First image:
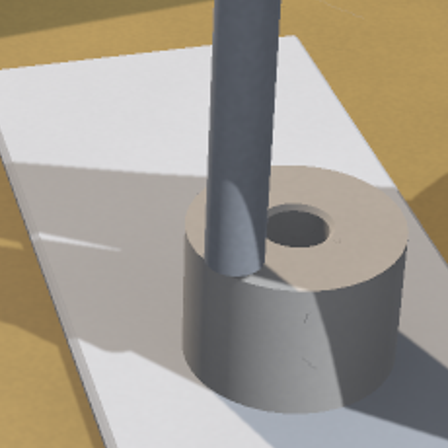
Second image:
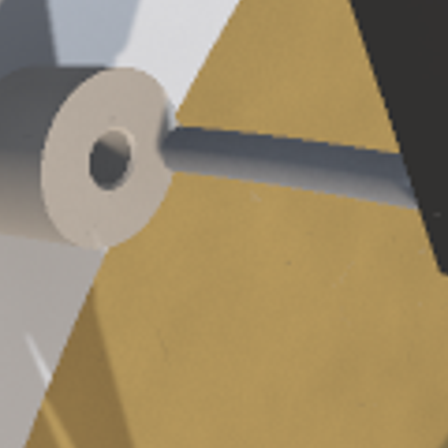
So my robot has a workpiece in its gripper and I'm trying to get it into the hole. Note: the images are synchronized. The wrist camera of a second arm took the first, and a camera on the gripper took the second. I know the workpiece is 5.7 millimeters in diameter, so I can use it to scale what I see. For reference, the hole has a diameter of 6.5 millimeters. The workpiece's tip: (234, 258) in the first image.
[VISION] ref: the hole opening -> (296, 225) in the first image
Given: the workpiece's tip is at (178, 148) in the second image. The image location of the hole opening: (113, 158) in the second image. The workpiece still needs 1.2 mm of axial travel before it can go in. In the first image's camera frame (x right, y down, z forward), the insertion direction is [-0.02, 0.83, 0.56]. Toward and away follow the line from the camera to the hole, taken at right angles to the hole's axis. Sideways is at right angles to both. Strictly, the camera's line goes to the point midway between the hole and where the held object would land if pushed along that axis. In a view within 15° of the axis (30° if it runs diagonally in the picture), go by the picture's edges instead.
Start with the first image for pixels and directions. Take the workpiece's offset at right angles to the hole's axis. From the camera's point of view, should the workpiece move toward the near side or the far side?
Toward the far side.
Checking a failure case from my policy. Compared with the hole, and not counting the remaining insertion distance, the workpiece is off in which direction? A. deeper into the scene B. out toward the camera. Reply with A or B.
B
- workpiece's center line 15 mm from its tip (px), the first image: (241, 120)
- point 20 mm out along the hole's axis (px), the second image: (250, 176)
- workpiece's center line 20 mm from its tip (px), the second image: (315, 166)
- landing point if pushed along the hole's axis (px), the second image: (171, 147)
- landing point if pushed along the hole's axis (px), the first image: (234, 268)
